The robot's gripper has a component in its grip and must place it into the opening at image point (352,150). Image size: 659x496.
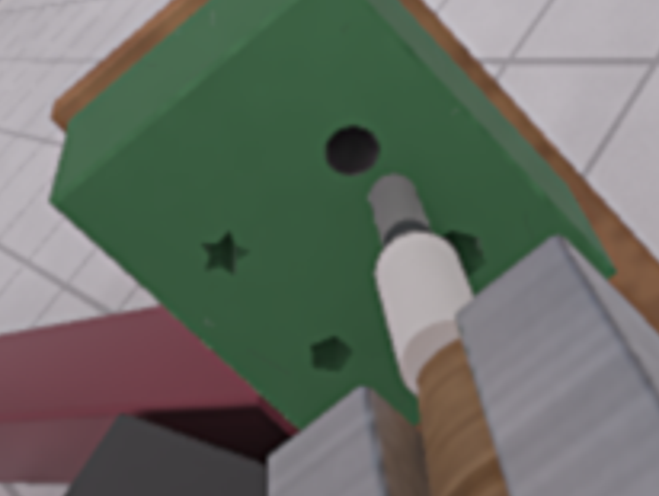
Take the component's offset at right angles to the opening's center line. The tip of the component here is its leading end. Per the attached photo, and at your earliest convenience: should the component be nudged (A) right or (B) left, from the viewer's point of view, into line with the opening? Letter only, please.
B
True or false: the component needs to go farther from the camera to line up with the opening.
False
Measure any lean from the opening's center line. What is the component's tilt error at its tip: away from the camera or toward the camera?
The tip is off by 2° away from the camera.
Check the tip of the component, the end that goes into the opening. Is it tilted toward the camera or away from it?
Away from it
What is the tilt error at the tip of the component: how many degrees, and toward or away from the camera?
2° away from the camera
